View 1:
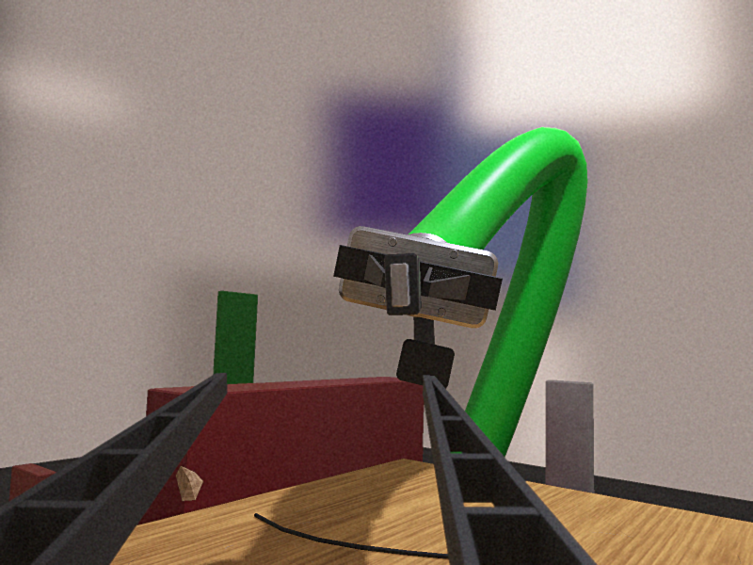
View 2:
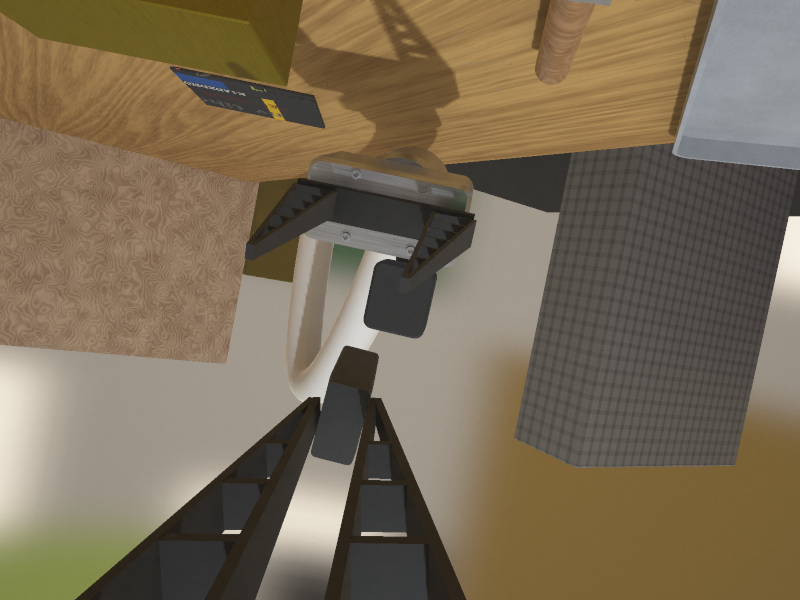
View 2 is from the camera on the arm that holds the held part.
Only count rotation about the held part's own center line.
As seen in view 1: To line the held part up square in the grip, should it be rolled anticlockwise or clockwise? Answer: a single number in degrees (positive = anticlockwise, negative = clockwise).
-14
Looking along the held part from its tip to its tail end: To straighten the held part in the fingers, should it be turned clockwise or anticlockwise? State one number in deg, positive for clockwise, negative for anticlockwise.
14
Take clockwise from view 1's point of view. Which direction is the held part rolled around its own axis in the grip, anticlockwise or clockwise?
anticlockwise
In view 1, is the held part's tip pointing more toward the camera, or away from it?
toward
